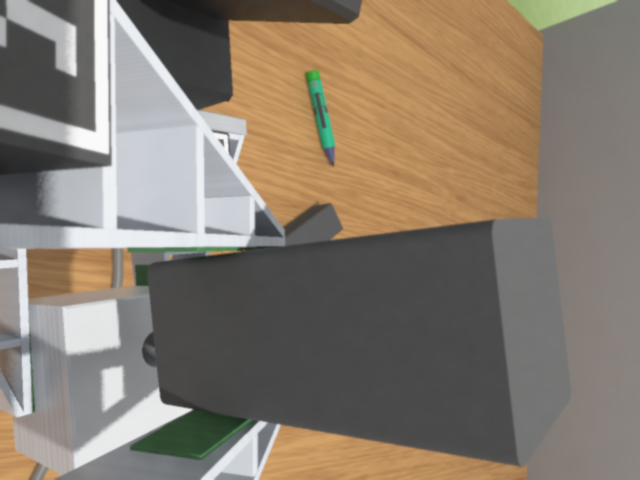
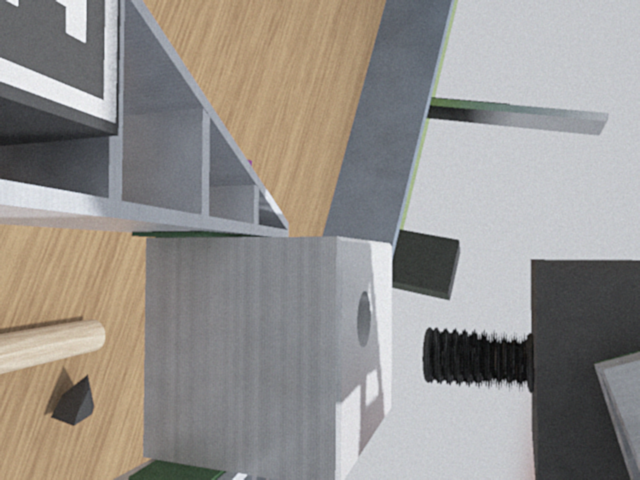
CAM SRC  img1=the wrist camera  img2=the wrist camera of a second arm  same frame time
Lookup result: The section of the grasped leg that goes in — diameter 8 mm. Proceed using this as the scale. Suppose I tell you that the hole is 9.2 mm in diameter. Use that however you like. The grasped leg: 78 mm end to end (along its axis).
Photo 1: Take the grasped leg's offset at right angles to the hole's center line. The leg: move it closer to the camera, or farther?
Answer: Farther

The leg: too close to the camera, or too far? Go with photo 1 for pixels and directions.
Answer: Too close

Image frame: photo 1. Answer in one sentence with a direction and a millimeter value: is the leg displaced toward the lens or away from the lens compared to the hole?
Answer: It is displaced 5.6 mm toward the lens.

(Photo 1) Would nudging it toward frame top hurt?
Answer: Yes

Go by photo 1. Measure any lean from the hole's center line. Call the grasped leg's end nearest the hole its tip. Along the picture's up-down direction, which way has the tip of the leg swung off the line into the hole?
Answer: Downward
